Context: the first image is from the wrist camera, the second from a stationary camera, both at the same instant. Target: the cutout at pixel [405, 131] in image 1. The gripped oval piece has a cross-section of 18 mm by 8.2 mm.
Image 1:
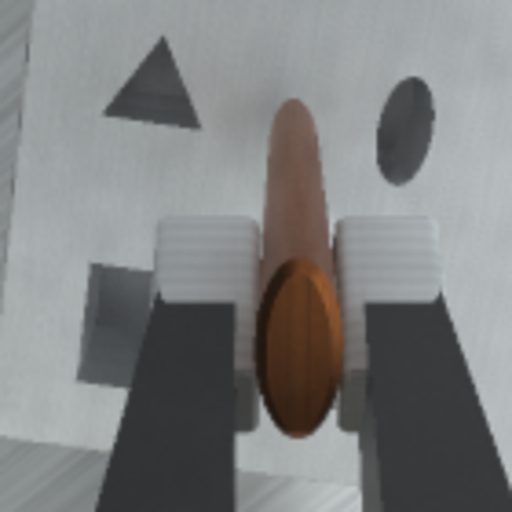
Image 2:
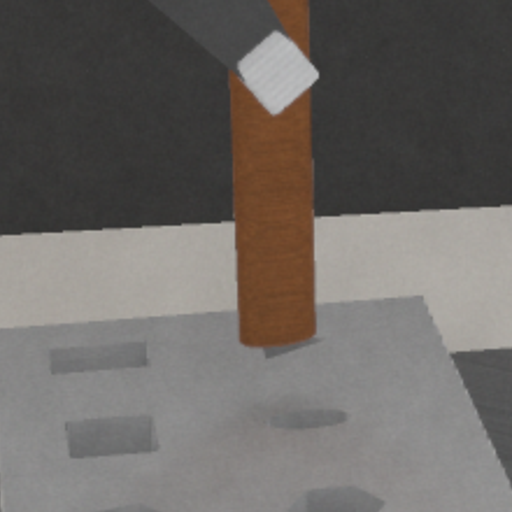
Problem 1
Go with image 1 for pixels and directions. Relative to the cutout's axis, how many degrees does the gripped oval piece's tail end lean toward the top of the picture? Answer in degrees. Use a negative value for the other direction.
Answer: 1
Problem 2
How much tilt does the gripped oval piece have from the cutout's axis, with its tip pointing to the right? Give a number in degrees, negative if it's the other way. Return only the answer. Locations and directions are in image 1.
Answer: 1
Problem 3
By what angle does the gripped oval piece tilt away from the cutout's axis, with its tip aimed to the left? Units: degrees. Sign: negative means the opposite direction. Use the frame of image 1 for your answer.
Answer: -1
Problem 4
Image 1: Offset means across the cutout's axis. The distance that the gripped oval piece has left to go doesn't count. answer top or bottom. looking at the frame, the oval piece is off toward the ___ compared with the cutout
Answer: bottom
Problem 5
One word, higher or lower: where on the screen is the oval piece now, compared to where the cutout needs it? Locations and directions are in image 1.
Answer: lower
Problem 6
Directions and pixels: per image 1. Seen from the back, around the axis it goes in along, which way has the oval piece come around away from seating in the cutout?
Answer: Counterclockwise
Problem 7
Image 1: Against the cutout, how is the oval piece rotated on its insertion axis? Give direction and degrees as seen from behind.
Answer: Anticlockwise 9°
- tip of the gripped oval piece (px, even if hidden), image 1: (293, 151)
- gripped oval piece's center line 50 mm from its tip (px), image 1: (295, 236)
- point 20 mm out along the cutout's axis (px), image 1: (420, 158)
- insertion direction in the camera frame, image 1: [0.00, -0.25, 0.97]
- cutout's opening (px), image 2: (308, 419)
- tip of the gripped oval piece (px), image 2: (277, 341)
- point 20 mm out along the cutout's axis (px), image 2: (305, 336)
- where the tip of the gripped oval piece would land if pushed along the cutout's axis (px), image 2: (279, 385)
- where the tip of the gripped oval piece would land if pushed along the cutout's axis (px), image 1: (291, 137)
